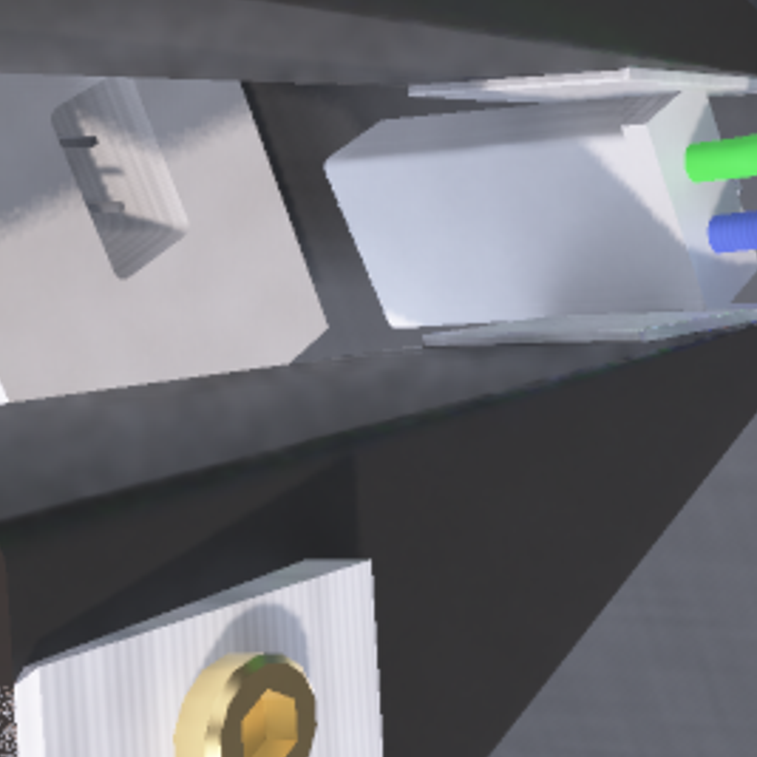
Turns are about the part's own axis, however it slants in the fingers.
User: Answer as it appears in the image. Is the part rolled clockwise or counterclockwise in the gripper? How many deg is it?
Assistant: Counterclockwise, 25.3°
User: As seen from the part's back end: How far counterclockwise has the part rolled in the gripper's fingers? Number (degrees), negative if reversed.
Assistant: 25.3
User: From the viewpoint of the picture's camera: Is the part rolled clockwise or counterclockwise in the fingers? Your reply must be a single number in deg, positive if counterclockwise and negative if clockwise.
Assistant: 25.3
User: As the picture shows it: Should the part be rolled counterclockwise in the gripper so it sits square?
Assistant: No
